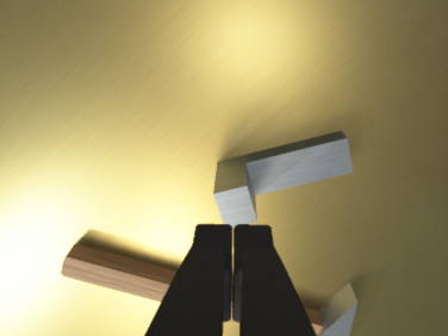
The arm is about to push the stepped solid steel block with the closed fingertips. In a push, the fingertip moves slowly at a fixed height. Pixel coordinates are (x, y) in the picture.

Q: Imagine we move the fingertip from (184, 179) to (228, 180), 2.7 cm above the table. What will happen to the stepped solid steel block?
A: It slides along with almost no turn.

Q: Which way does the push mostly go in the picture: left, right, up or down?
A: right
